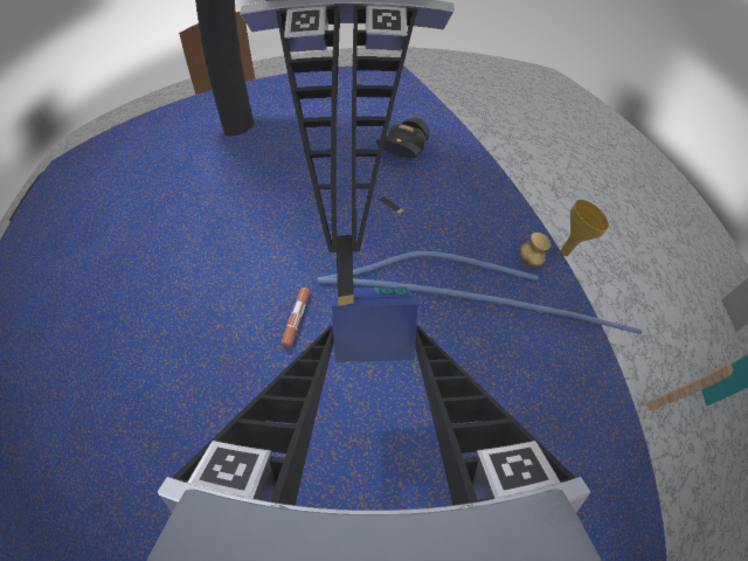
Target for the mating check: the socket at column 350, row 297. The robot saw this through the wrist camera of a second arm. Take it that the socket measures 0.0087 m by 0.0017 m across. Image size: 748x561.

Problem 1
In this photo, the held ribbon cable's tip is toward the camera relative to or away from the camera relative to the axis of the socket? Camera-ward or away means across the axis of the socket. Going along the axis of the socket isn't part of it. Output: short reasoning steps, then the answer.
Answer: Leading end at (346, 304), socket at (350, 297)
Gap along the axis ≈ 0.2 mm
Pushed straight in, it lands at (346, 304)
Its miss has a component of 6.8 px toward the camera
Scale that way ≈ 0.69 px/mm
Offset = 6.8 / 0.69 = 9.9 mm
Final answer: Toward
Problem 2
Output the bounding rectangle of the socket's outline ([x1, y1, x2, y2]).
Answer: [341, 297, 359, 298]
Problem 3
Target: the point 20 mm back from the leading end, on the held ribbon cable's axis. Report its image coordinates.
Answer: (344, 259)
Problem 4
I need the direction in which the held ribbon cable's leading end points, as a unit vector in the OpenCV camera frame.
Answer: [0.00, 0.97, 0.25]
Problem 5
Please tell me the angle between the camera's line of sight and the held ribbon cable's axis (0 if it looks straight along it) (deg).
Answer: 71 degrees
